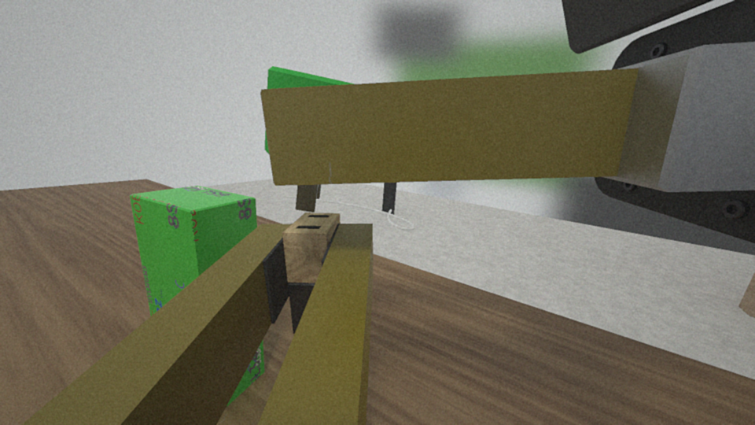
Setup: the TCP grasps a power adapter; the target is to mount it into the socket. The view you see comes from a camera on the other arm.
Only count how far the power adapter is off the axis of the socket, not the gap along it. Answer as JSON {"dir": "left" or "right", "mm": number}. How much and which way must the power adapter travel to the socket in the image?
{"dir": "right", "mm": 1.6}

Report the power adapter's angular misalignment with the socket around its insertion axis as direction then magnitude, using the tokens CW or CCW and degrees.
CCW 8.2

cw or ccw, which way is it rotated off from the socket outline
ccw

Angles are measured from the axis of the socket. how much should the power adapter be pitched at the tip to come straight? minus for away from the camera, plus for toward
+8.8°

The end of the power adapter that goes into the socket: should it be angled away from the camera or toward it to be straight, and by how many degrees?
Toward the camera, 8.8°

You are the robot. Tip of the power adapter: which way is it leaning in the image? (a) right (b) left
b

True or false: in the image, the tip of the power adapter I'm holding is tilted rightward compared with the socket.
False

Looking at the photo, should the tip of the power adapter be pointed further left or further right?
It should be pointed further right.

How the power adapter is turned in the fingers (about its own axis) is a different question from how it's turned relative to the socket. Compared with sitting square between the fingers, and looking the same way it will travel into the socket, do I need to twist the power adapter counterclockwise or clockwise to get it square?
clockwise
